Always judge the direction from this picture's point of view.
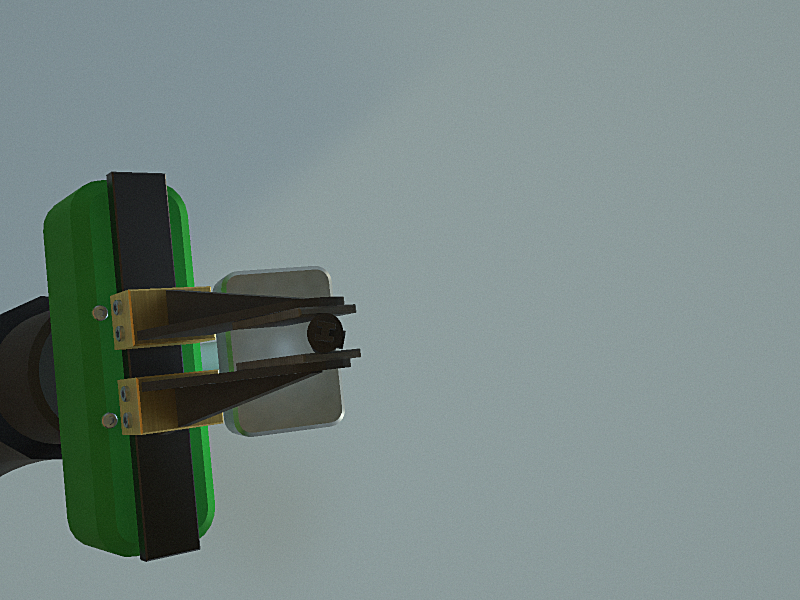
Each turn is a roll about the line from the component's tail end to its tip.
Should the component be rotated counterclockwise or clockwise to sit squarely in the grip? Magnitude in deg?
16° counterclockwise
